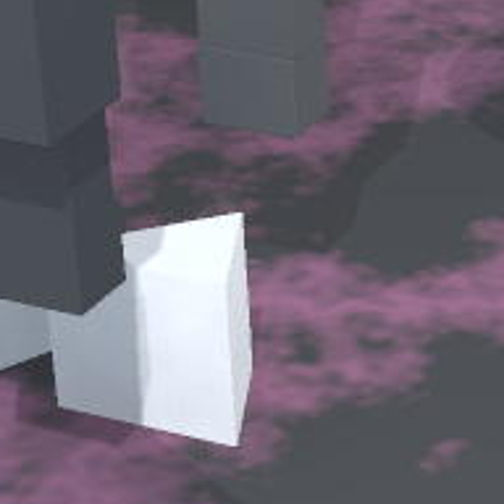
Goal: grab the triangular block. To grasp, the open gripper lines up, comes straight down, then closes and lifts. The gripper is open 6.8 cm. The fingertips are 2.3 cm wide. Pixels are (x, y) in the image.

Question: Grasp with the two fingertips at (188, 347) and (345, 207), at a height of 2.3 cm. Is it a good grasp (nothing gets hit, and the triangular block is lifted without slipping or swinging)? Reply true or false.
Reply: true
